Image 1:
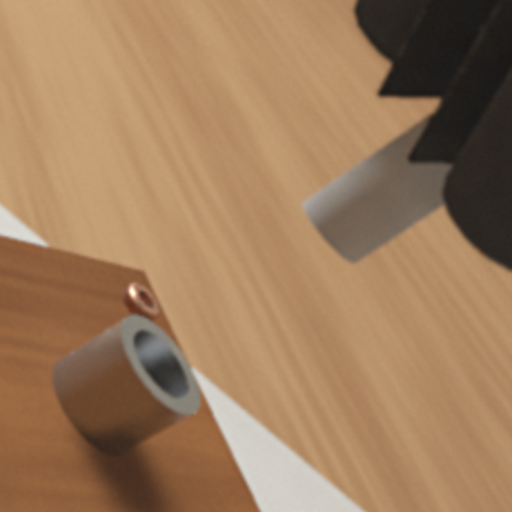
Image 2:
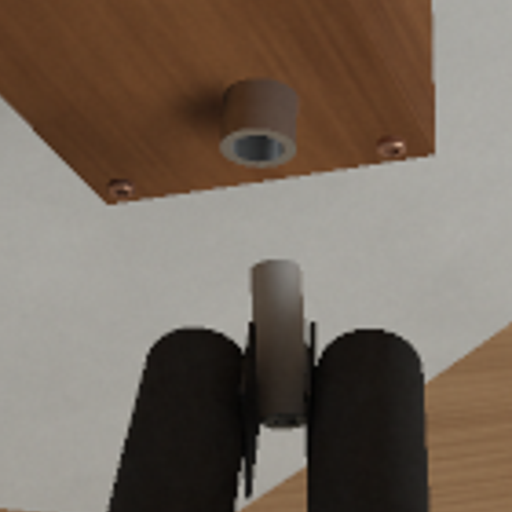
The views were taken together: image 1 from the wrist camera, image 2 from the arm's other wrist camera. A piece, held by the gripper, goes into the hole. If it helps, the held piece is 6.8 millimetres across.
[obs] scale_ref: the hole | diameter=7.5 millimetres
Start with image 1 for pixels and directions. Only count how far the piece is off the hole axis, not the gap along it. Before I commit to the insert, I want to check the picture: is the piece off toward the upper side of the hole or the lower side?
It's off toward the upper side in the picture.
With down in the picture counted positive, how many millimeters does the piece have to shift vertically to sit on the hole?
2.2 mm
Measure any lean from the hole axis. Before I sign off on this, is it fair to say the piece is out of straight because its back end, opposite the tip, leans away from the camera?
Yes
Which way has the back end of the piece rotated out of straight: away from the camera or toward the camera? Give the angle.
Away from the camera, 5°
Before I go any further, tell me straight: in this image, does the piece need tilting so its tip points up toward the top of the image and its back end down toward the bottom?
Yes
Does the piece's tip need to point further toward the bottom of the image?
No
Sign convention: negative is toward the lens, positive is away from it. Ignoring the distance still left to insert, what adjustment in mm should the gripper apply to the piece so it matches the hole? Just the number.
-2.2
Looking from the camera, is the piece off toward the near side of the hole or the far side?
Far side
